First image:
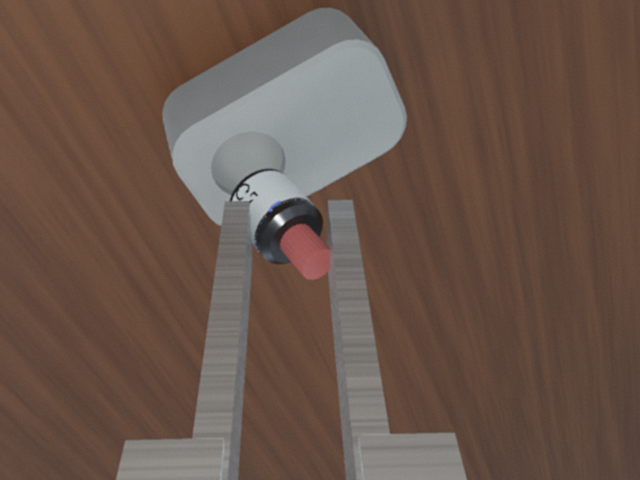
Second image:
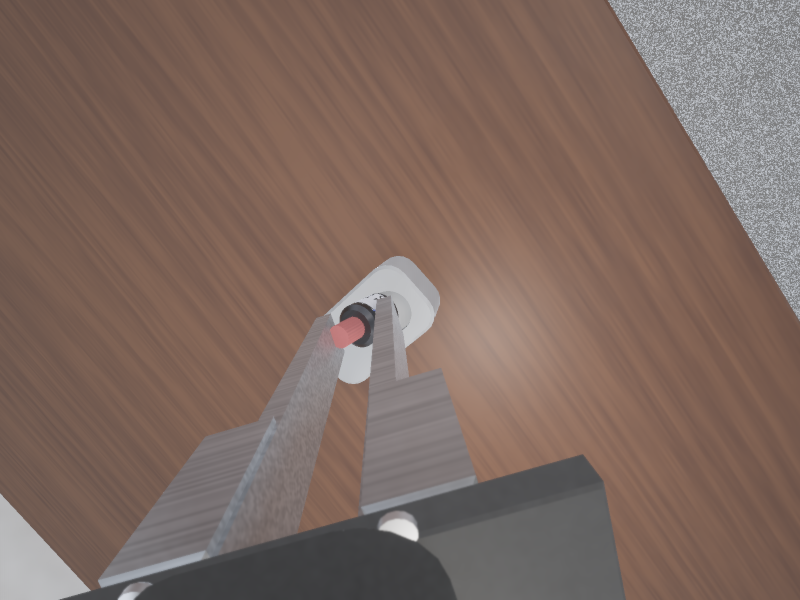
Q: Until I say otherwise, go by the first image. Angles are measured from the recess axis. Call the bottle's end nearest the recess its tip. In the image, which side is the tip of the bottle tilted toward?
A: Left

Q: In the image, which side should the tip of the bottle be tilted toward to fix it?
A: Right

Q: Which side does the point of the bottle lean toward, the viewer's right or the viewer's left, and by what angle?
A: The viewer's left, 14°

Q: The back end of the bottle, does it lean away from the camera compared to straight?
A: Yes

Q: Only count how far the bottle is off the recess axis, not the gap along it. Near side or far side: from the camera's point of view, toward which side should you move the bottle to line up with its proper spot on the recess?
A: Near side
